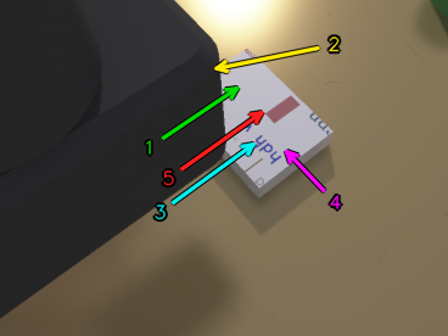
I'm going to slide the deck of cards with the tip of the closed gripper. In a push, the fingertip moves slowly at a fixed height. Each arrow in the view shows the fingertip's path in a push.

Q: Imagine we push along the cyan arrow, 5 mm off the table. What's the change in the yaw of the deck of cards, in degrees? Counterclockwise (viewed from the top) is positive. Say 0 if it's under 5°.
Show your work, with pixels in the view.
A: The push goes from [173, 202] to [252, 144].
In the view, it goes mostly right.
The center of mass is at [252, 119].
The push's line passes below the center of mass.
Pushing right, below the center of mass, turns it counterclockwise.
Answer: 18
